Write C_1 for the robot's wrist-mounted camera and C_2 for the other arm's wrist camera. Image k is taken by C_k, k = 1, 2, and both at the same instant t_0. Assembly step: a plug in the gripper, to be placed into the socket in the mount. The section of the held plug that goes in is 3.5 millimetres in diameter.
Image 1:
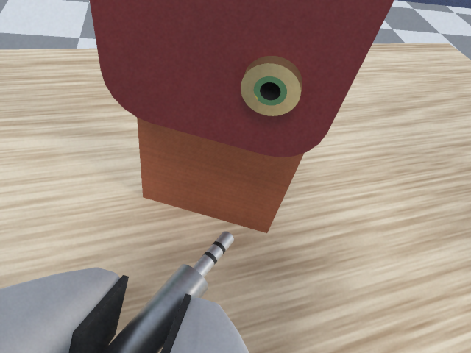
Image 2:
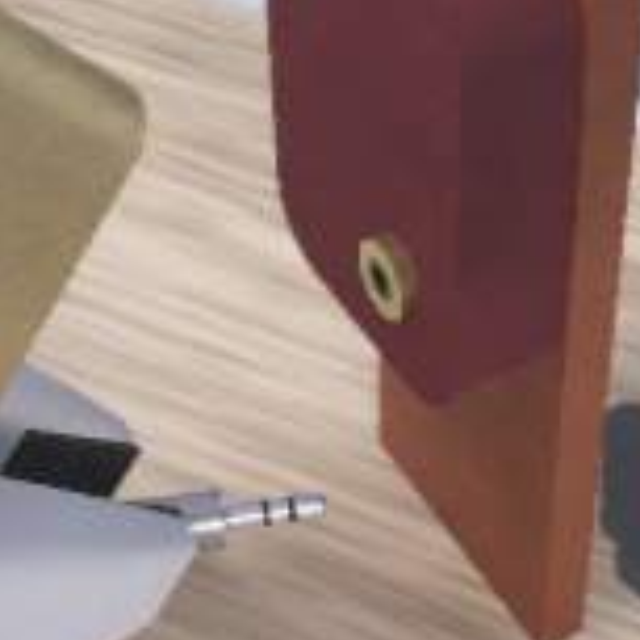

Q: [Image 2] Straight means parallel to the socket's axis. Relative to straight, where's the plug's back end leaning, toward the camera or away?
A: It's leaning away from the camera.
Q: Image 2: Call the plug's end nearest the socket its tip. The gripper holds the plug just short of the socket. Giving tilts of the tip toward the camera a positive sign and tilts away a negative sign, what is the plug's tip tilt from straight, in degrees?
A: +14°
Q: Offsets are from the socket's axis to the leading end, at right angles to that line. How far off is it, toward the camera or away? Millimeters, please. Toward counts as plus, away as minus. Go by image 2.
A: -27.8 mm
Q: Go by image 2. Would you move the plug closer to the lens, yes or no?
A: Yes
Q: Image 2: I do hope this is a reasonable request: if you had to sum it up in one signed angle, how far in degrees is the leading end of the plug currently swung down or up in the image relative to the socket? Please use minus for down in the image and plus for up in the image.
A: -16°
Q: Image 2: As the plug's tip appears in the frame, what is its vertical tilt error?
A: Tip tilted down
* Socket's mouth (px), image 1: (270, 91)
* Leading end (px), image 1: (229, 235)
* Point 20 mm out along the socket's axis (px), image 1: (249, 167)
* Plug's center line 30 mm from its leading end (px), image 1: (141, 339)
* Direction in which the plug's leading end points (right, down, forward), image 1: [0.56, -0.56, 0.61]
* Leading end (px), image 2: (325, 504)
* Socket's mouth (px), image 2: (380, 280)
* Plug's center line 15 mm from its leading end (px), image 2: (216, 519)
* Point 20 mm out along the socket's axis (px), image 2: (237, 337)
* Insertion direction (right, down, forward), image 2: [0.83, -0.30, 0.47]
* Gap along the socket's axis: 9.3 mm
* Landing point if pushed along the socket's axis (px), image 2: (383, 477)
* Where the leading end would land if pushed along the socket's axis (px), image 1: (237, 206)
